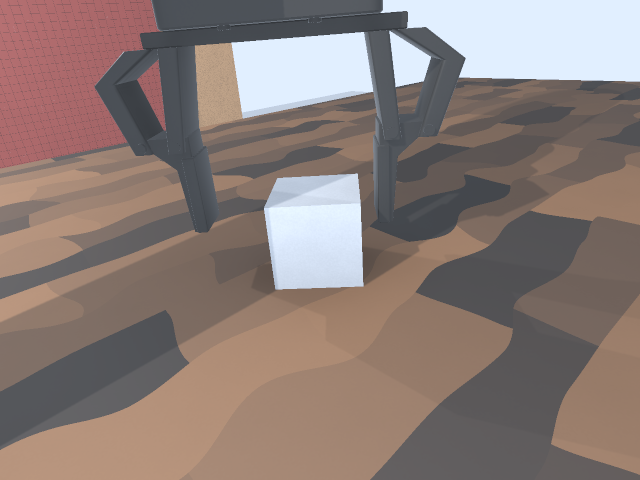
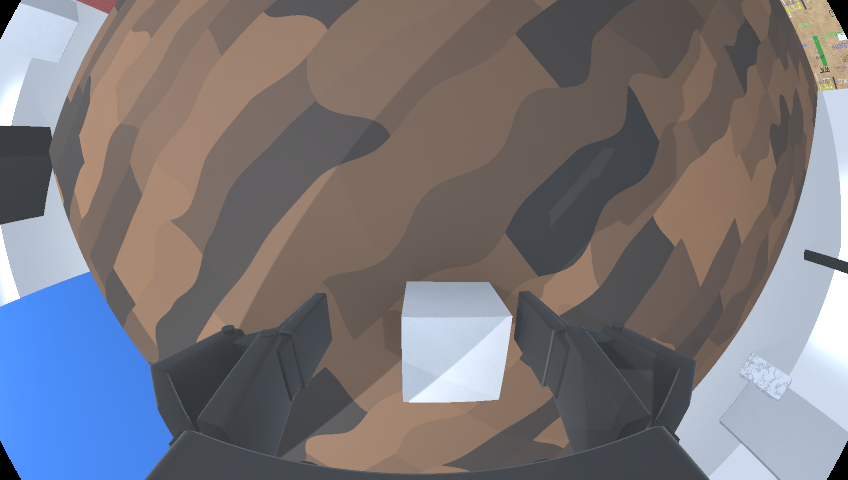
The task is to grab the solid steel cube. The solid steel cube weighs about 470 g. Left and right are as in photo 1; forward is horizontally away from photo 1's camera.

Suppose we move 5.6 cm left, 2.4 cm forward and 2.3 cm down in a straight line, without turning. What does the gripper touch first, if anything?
The solid steel cube
